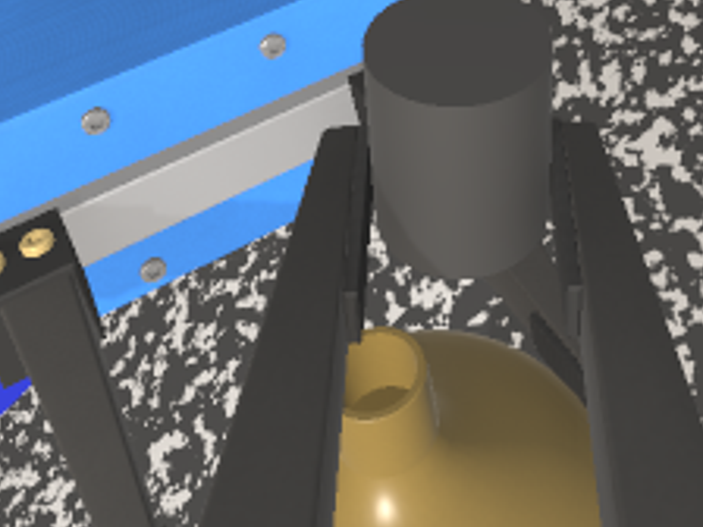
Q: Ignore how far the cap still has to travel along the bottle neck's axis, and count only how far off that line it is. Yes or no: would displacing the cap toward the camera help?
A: Yes

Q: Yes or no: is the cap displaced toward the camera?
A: No

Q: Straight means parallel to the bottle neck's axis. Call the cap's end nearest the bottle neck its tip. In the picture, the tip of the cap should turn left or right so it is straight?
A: right

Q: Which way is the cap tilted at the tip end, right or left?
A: Left

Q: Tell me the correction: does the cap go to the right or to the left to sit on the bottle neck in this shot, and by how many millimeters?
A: To the left, 13.4 millimeters

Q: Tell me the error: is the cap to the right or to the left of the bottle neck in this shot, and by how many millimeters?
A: To the right, 13.4 millimeters
